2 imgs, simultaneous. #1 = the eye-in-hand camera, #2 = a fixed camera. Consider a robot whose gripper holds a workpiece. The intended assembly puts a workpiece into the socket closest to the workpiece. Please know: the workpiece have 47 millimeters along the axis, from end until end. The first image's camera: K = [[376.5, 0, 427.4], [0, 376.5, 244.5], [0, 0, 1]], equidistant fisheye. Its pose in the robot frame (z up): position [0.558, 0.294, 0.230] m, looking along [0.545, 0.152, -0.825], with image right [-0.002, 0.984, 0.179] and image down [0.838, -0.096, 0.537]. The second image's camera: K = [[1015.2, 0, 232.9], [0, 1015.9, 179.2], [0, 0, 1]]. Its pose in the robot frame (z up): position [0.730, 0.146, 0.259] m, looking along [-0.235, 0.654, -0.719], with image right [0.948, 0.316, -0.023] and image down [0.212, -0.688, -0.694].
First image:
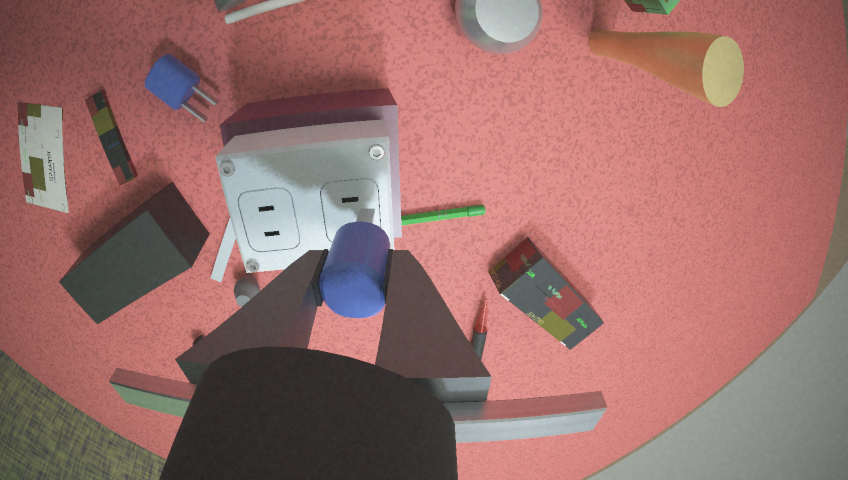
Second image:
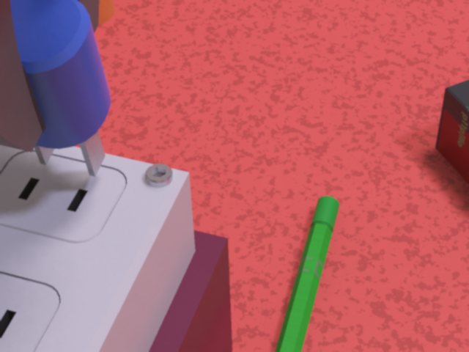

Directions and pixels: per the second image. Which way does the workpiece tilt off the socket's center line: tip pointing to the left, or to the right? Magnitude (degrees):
right, 5°

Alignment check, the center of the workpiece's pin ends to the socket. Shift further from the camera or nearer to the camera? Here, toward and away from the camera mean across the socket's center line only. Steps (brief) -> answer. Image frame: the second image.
The second image: tip at [73, 160], socket at [53, 194]
The first image: tip at [368, 222], socket at [351, 212]
Let g be the gap along the axis, d the offset away from the second image's camera, and s the offset to the right in the second image
s ≈ 6.2 mm
In the second image it looks 6.8 mm out along the axis: 0.7 g + 0.71 d - 0.01 s = 6.8
In the first image it looks 4.2 mm out along the axis: 0.46 g - 0.55 d + 0.69 s = 4.2
Solving: g = 5.2 mm, d = 4.5 mm
Answer: nearer

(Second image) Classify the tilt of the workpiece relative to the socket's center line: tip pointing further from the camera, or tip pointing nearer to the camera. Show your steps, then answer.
Tip at [73, 160]
30 mm back along its center line: [45, 79]
If it were straight, that would be at [54, 62]
The difference has a component of 13.0 px nearer to the camera
At about 2.95 px/mm, that's 13.0 / 2.95 = 4.4 mm
Its rear end leans asin(4.4 / 30) = 8° that way, so its tip points further from the camera
Answer: further
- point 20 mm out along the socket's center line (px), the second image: [39, 133]
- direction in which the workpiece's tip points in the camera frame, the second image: [0.07, 0.56, 0.82]
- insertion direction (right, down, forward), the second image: [0.02, 0.69, 0.72]
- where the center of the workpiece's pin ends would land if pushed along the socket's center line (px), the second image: [76, 175]
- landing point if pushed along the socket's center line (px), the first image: [368, 216]

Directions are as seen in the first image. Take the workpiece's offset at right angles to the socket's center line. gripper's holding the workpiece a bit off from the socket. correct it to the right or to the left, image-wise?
to the left

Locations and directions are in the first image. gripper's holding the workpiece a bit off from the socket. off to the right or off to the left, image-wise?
to the right
